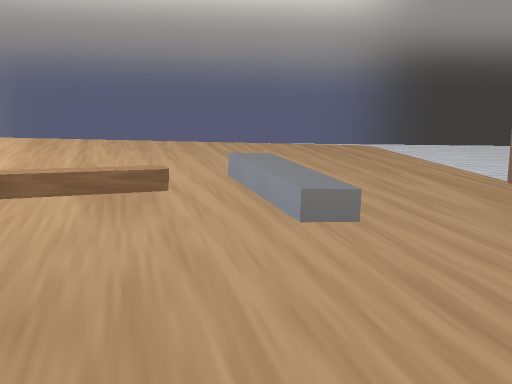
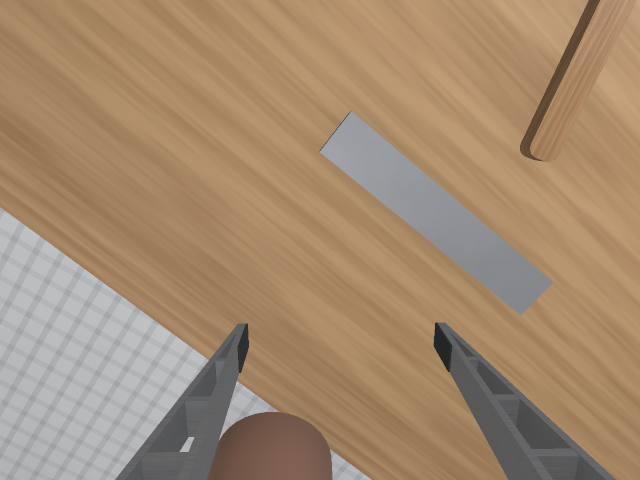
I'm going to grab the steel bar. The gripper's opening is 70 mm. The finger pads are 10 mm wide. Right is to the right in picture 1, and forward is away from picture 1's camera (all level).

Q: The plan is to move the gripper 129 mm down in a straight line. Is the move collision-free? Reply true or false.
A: false
